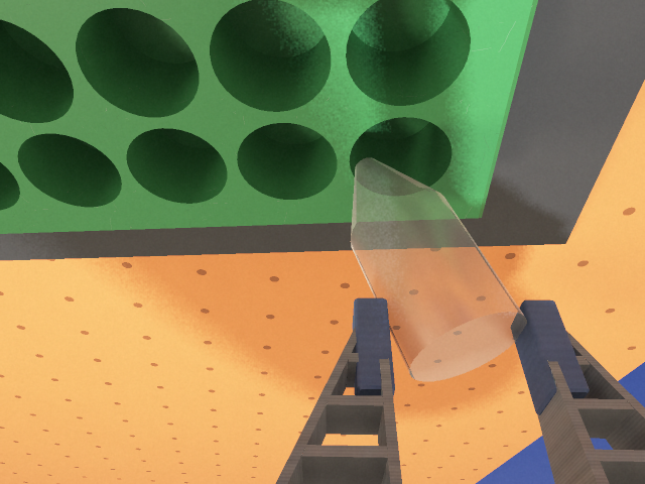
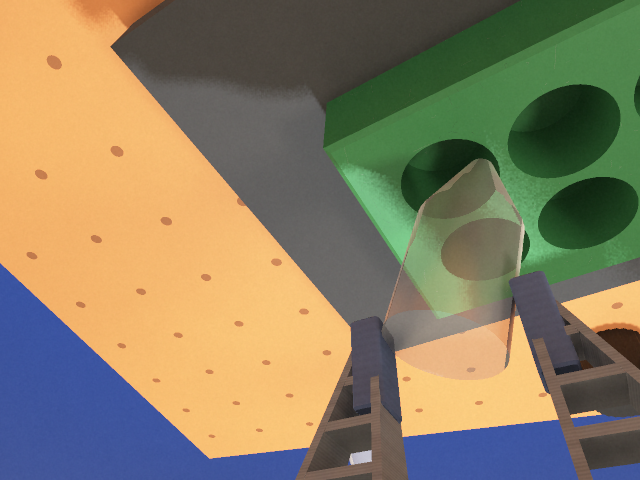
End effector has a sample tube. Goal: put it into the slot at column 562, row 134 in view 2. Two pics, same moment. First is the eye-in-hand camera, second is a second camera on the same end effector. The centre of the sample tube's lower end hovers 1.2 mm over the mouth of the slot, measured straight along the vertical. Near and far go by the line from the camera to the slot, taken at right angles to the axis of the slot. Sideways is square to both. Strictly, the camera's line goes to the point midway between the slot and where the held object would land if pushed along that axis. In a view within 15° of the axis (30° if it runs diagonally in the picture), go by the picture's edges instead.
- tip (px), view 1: [365, 166]
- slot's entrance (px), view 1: [287, 164]
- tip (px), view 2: [481, 167]
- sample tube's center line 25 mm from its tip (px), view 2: [467, 233]
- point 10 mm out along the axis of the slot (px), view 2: [575, 155]
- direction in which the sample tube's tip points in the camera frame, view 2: [0.34, -0.73, 0.60]
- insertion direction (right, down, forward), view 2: [0.05, -0.67, 0.74]
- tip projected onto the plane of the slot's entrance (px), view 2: [480, 165]
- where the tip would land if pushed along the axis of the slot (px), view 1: [365, 164]
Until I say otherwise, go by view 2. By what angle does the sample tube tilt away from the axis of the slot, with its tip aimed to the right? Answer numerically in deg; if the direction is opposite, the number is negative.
18
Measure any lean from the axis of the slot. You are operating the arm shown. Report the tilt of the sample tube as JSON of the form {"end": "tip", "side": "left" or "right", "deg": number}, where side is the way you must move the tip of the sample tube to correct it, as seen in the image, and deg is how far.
{"end": "tip", "side": "left", "deg": 18}
